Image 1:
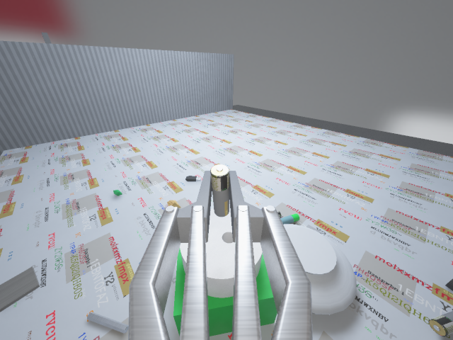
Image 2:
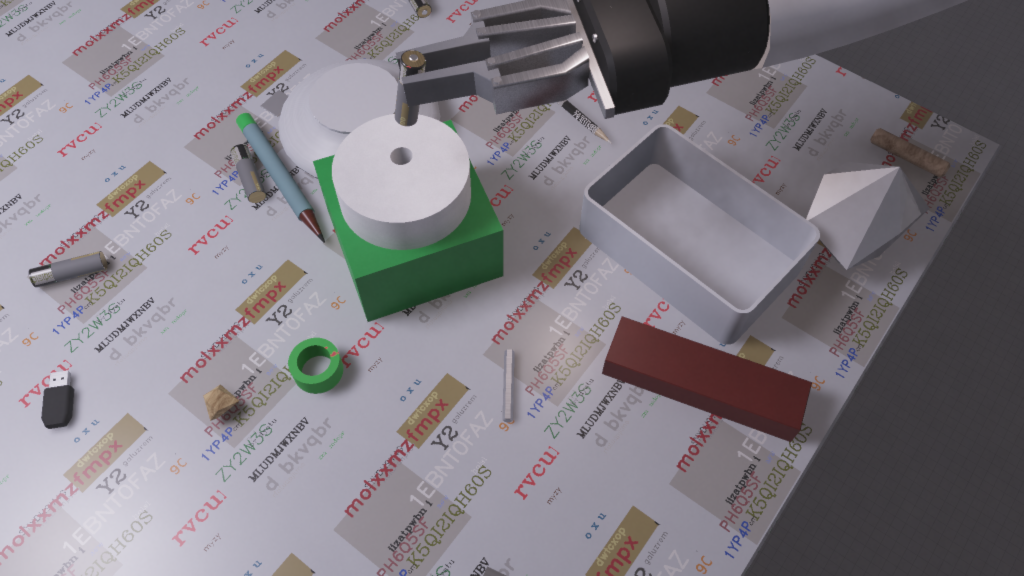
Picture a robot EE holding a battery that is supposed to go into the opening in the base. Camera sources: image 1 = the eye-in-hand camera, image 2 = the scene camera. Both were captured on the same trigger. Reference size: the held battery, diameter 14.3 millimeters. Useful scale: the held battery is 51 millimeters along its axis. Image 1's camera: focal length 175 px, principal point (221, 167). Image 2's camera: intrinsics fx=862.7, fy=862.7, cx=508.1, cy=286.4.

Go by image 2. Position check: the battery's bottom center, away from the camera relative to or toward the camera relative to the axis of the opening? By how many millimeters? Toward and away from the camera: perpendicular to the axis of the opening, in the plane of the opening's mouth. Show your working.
Image 2: bottom at (406, 117), opening at (401, 156)
Image 1: bottom at (221, 210), opening at (228, 237)
Let g be the gap along the axis, d the offset away from image 2's camera, and s the offset to the right in image 2
s ≈ 6.7 mm
In image 2 it looks 22.4 mm out along the axis: 0.63 g + 0.78 d - 0.01 s = 22.4
In image 1 it looks -7.1 mm across the axis (right is positive): 1.0 d + 0.01 s = -7.1
Solving: g = 44.5 mm, d = -7.2 mm
So: Toward, 7.2 mm
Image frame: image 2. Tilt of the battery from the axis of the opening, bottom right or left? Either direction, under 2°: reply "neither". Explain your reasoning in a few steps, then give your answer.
Bottom at (406, 117)
50 mm back along its center line: (413, 58)
If it were straight, that would be at (397, 58)
The difference has a component of 16.0 px right
At about 1.78 px/mm, that's 16.0 / 1.78 = 9.0 mm
Its tail end leans asin(9.0 / 50) = 10° that way, so its bottom points left
So: Left
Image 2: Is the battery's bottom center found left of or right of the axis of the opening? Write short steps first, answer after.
Bottom at (406, 117), opening at (401, 156)
Gap along the axis ≈ 44.4 mm
Pushed straight in, it lands at (412, 163)
Its miss has a component of 10.1 px right
Scale that way ≈ 1.52 px/mm
Offset = 10.1 / 1.52 = 6.6 mm
So: Right
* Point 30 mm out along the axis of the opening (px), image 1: (229, 217)
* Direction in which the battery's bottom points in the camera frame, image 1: [0.03, 0.77, 0.64]
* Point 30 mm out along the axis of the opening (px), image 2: (396, 126)
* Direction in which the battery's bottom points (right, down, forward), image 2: [-0.18, 0.50, 0.84]
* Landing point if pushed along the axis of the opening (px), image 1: (222, 242)
